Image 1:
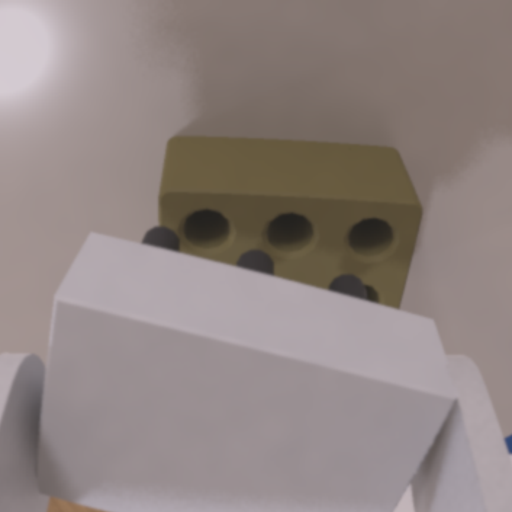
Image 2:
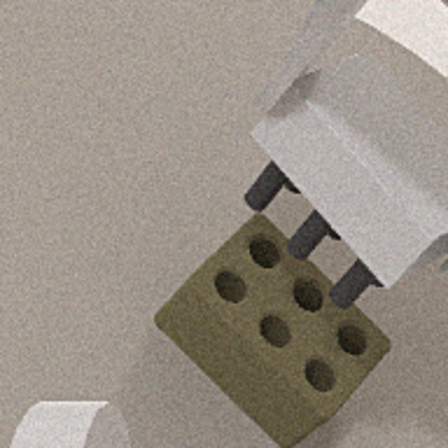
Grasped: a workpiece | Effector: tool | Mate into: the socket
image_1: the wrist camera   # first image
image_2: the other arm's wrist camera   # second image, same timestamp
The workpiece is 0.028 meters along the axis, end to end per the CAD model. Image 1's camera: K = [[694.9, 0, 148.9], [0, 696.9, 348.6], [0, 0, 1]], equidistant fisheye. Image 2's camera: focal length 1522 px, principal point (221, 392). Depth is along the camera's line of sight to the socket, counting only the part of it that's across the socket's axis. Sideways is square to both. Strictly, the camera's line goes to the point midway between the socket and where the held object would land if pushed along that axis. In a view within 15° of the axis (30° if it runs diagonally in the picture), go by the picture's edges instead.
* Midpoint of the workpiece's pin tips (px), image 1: (243, 307)
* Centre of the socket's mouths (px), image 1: (286, 269)
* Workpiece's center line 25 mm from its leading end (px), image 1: (230, 433)
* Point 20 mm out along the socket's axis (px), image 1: (295, 364)
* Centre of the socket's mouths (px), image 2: (293, 312)
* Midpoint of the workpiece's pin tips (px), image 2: (315, 239)
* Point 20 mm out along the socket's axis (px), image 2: (345, 263)
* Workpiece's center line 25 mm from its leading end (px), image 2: (389, 152)
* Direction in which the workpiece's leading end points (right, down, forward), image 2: [-0.47, 0.54, 0.69]
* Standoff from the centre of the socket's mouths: 14 mm
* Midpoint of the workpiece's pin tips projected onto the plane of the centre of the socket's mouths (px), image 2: (280, 275)
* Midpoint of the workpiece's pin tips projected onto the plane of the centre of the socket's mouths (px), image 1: (242, 243)

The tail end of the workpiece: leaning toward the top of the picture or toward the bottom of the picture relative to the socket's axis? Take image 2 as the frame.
Up

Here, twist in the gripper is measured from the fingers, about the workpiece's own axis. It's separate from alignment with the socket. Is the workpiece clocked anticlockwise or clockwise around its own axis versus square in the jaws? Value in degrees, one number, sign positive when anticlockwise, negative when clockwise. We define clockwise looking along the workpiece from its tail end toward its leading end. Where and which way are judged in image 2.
-14

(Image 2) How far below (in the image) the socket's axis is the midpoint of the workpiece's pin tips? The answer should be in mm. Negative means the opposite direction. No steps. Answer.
-7

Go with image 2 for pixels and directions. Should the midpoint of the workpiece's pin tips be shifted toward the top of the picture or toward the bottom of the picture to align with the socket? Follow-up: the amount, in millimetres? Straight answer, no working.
Down, 7 mm

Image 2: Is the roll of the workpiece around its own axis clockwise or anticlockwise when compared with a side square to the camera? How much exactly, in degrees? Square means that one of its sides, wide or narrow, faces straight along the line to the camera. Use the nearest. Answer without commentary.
Clockwise, 14°

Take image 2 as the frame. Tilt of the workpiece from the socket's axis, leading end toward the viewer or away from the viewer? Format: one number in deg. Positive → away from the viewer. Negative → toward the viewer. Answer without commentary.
-10

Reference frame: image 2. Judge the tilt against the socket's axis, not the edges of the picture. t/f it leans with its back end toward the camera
false

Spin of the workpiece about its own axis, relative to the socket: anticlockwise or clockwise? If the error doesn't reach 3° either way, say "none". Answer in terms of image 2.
Clockwise

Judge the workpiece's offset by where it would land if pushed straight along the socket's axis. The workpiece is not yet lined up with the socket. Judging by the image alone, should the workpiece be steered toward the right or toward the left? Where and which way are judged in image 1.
Toward the right

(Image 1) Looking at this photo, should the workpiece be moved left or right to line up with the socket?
It should be moved right.

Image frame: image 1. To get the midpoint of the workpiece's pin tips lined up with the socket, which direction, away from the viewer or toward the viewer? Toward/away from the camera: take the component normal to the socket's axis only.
Away
